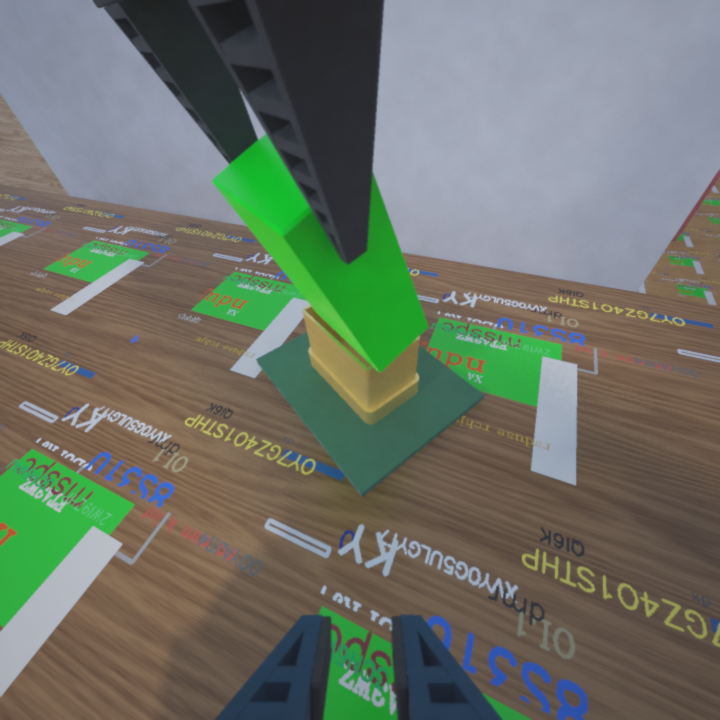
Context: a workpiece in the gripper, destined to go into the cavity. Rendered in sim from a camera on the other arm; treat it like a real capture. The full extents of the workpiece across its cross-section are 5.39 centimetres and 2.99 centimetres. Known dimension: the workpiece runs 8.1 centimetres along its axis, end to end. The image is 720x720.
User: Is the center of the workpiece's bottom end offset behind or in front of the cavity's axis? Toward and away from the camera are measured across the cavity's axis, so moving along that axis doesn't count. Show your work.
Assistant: Leading end at (368,320), cavity at (357,322)
Gap along the axis ≈ 7.0 mm
Pushed straight in, it lands at (369,331)
Its miss has a component of 9.7 px toward the viewer
Scale that way ≈ 1.31 px/mm
Offset = 9.7 / 1.31 = 7.4 mm
Final answer: in front
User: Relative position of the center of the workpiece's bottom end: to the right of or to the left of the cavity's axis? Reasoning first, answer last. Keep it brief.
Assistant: Leading end at (368,320), cavity at (357,322)
Gap along the axis ≈ 7.0 mm
Pushed straight in, it lands at (369,331)
Its miss has a component of 10.8 px to the right
Scale that way ≈ 1.95 px/mm
Offset = 10.8 / 1.95 = 5.5 mm
Final answer: right
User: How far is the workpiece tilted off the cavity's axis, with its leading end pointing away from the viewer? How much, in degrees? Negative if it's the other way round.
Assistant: 11
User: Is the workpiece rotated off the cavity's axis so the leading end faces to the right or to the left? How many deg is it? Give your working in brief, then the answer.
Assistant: Leading end at (368,320)
50 mm back along its center line: (323,245)
If it were straight, that would be at (363,221)
The difference has a component of 41.8 px to the left
At about 2.65 px/mm, that's 41.8 / 2.65 = 15.8 mm
Its back end leans asin(15.8 / 50) = 18° that way, so its leading end points to the right
Final answer: 18° right
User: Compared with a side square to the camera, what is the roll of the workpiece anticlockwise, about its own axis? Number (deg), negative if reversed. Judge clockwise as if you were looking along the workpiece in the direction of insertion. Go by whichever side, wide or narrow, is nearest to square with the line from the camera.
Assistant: 15
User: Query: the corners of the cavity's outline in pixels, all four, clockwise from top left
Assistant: (304,309), (350,286), (417,336), (367,368)
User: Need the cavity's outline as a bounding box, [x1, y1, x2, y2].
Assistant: [304, 286, 417, 368]
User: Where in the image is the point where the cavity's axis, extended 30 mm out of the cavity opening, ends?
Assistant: (353,272)
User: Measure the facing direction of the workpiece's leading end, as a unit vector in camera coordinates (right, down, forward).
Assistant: [0.36, 0.47, 0.81]
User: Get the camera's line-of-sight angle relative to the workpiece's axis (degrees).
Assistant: 41
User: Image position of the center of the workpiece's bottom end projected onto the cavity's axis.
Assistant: (357,312)
